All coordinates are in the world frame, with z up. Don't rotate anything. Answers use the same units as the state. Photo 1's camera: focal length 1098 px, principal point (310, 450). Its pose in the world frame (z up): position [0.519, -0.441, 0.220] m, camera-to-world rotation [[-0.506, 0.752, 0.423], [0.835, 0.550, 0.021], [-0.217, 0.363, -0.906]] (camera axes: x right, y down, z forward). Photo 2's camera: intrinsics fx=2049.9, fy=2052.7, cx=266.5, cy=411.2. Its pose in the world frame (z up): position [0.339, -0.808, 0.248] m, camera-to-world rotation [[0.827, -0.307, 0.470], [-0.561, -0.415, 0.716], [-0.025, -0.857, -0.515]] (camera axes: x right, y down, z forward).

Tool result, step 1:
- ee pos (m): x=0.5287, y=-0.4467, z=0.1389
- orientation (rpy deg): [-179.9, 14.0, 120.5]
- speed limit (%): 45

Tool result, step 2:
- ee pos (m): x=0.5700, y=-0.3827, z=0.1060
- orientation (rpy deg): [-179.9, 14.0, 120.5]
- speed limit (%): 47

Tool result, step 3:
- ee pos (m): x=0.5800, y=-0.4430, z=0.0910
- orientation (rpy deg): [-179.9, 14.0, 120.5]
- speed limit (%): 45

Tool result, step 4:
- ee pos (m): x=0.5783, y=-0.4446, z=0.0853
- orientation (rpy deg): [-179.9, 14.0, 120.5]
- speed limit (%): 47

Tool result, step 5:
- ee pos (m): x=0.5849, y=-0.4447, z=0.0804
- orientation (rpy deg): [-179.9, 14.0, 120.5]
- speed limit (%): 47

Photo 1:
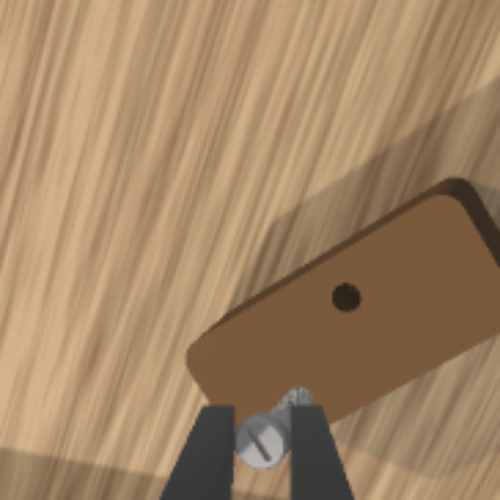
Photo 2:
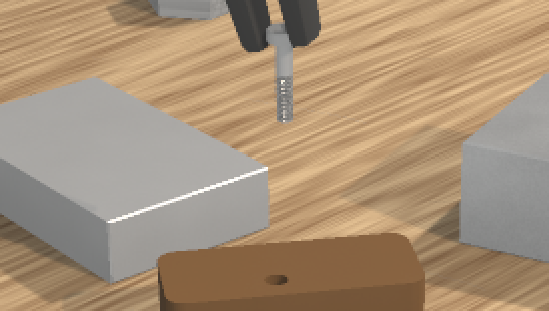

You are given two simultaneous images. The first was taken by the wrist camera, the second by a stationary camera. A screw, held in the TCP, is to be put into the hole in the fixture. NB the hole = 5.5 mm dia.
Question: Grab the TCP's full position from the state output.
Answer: x=0.5849, y=-0.4447, z=0.0804
